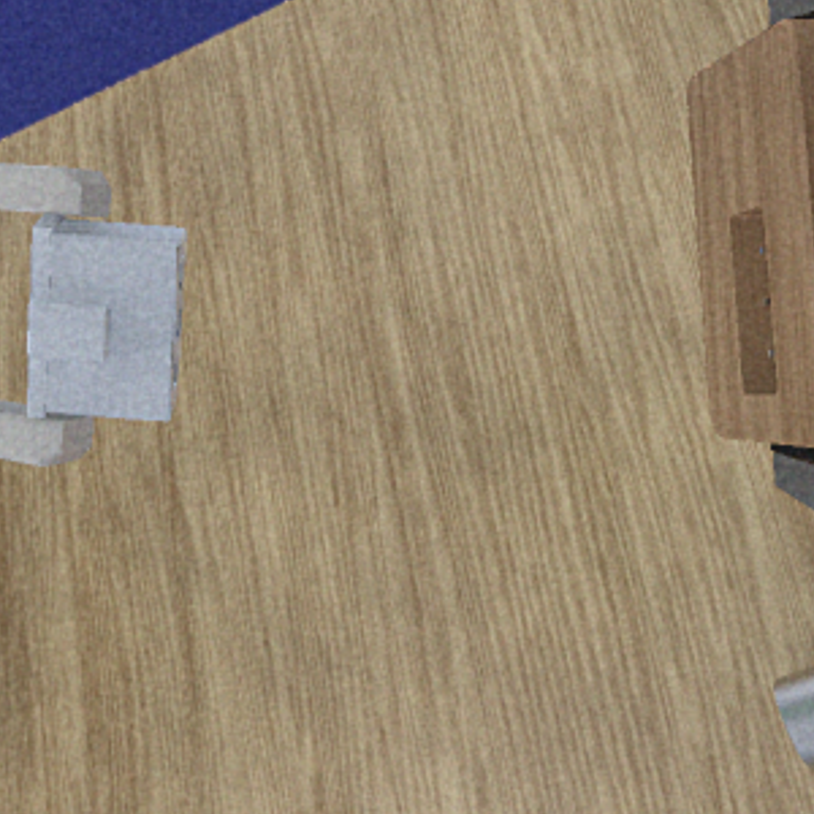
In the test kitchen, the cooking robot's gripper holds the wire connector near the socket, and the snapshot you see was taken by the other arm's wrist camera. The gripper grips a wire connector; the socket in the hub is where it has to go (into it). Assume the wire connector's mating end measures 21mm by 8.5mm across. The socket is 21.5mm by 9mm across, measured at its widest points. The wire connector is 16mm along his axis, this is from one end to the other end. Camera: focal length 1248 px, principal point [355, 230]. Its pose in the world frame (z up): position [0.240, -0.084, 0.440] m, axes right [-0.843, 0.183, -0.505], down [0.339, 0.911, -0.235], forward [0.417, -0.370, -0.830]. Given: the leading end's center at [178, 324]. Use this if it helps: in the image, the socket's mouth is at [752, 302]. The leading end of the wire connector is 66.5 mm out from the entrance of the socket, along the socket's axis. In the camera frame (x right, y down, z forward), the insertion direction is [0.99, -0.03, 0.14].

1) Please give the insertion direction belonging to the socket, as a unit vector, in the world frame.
[-0.79, 0.11, -0.61]
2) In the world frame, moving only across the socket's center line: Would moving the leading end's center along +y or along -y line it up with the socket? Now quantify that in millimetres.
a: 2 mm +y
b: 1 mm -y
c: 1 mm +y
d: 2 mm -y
a
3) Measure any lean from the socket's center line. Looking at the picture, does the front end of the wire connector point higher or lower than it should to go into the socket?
lower
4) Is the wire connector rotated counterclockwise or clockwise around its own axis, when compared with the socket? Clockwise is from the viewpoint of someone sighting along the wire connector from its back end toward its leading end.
clockwise
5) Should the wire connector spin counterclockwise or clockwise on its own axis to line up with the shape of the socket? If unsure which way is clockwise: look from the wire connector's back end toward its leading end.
counterclockwise
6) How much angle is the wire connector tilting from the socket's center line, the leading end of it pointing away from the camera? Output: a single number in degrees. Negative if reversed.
-5
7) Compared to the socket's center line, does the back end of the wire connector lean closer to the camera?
no
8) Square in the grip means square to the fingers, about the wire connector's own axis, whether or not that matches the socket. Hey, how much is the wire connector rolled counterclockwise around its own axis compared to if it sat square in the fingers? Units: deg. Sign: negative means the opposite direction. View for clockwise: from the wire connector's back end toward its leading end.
-13
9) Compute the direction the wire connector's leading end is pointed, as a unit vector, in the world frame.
[-0.79, 0.24, -0.56]
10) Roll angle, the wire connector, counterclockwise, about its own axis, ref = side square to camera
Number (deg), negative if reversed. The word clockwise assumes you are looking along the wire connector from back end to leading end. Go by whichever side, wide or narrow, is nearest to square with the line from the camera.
-18
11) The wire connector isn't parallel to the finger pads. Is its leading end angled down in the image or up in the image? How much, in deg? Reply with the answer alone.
0°
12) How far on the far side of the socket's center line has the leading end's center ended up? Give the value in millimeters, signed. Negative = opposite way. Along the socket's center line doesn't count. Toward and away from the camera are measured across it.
+6
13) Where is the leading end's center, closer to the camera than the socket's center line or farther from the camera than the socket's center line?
farther
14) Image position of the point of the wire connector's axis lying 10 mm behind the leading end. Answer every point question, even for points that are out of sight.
[90, 317]
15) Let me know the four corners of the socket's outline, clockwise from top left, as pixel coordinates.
[729, 216], [762, 205], [777, 395], [742, 394]
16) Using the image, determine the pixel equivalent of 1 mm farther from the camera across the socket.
3.8
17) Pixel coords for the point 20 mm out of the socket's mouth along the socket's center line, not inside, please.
[587, 308]
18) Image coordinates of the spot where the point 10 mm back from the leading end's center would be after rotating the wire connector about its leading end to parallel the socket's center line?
[89, 327]
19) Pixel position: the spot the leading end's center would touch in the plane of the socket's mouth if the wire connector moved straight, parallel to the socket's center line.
[731, 304]
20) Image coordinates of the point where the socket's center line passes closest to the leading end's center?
[178, 322]
